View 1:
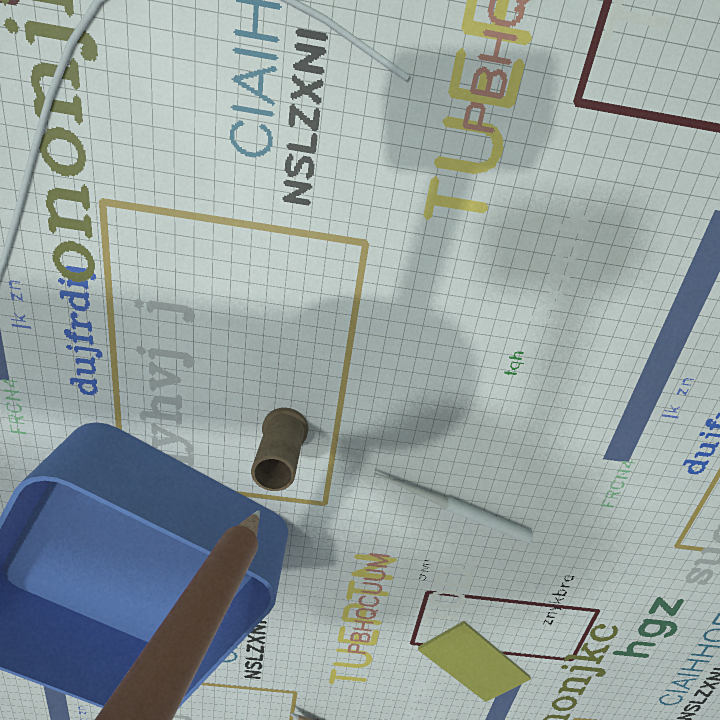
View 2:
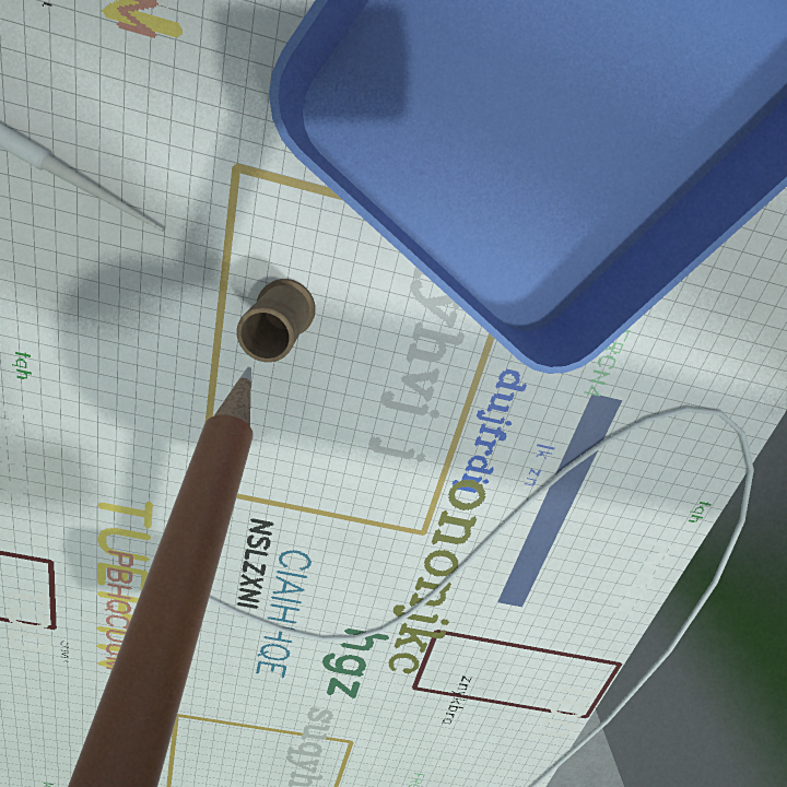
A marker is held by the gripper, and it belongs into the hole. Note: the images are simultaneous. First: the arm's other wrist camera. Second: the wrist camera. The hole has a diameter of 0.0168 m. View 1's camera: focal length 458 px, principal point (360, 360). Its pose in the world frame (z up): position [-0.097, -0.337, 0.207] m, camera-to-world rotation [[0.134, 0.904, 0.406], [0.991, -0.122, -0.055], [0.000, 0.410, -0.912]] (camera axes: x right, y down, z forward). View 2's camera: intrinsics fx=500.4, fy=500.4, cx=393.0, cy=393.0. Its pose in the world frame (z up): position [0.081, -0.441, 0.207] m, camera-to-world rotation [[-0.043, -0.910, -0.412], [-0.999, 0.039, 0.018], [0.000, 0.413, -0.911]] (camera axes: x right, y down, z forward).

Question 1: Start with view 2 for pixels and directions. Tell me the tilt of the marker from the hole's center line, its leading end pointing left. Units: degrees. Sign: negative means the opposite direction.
0

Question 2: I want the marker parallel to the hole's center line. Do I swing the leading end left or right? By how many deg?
0°

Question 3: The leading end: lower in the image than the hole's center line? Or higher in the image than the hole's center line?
lower

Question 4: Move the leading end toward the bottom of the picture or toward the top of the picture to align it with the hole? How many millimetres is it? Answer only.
up, 2 mm

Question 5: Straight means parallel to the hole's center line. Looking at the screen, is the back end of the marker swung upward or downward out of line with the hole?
downward

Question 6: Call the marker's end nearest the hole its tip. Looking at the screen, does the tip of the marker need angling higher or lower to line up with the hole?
Lower

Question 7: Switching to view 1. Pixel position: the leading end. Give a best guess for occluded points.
(258, 511)

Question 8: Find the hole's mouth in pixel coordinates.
(273, 474)

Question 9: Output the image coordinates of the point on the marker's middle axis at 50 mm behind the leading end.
(215, 584)

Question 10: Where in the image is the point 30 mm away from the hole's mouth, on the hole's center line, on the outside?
(259, 522)

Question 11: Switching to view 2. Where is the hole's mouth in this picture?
(265, 335)

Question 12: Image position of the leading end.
(249, 368)

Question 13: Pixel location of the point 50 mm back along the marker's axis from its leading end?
(203, 508)

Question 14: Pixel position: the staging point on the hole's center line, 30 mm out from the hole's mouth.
(241, 367)

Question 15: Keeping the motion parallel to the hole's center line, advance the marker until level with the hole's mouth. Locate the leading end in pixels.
(268, 341)

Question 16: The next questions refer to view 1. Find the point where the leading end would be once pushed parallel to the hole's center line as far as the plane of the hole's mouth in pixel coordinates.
(270, 470)

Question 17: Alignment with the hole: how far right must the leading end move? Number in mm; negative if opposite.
2

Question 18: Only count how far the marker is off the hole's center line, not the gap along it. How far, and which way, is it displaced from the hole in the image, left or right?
2 mm left
